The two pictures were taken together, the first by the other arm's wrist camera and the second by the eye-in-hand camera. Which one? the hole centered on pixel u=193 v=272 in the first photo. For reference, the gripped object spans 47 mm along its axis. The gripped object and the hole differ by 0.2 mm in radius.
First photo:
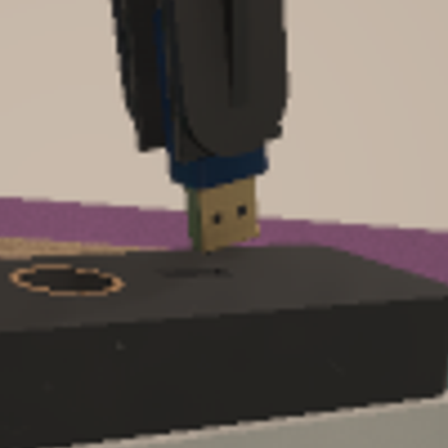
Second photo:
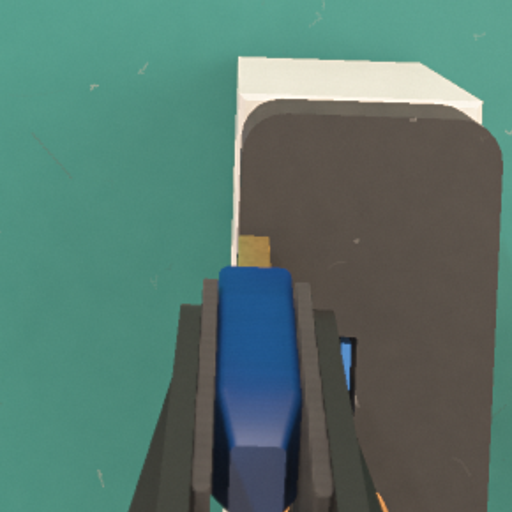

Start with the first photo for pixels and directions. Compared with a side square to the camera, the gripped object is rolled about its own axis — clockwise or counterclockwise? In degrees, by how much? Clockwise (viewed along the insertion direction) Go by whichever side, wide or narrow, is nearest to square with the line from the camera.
Unclear from this view: somewhere between 23° counterclockwise and 54° counterclockwise. A closer look or another angle would help.
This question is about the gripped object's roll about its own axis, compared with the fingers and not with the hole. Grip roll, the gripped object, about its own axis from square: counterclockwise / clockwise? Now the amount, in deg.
0°
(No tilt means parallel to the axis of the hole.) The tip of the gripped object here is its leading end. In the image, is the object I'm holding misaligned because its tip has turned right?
Yes
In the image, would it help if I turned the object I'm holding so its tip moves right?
No
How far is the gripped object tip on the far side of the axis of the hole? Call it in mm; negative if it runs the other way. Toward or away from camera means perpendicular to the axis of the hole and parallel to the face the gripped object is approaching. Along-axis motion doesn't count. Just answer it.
20.4
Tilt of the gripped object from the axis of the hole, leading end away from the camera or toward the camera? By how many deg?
away, 8°
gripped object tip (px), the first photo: [225, 242]
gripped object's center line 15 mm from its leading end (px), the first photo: [217, 160]
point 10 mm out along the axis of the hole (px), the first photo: [199, 211]
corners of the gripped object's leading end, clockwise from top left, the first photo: [189, 248], [245, 231], [260, 237], [204, 254]
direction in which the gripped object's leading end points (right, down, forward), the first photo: [0.12, 0.95, 0.29]
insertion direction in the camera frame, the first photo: [-0.07, 0.98, 0.19]
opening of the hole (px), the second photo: [339, 376]
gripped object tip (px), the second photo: [252, 272]
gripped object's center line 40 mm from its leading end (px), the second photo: [256, 443]
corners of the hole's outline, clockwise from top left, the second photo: [325, 335], [357, 337], [354, 417], [322, 416]
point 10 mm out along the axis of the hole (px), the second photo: [346, 403]
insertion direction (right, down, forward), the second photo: [0.03, -0.05, 1.00]
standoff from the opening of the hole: 1.4 mm
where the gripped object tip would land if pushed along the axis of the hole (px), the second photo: [252, 269]
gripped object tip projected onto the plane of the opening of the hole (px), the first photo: [224, 250]
